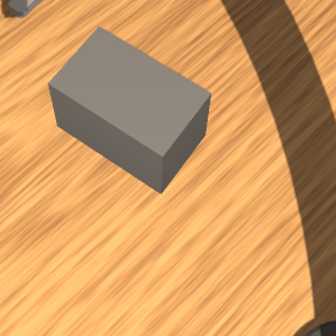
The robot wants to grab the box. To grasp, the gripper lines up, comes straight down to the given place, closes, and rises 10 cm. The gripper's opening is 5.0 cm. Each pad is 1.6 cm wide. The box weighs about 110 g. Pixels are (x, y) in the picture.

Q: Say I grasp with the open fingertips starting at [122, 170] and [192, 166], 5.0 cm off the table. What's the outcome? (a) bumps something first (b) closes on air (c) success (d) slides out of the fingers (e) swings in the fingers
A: d
